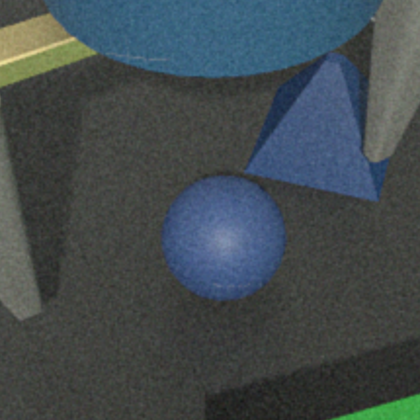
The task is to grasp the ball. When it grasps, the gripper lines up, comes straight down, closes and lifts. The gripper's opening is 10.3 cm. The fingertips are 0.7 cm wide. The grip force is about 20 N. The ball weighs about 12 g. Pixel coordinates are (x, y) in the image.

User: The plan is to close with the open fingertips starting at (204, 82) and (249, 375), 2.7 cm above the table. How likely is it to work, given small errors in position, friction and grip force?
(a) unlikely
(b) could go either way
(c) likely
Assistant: b
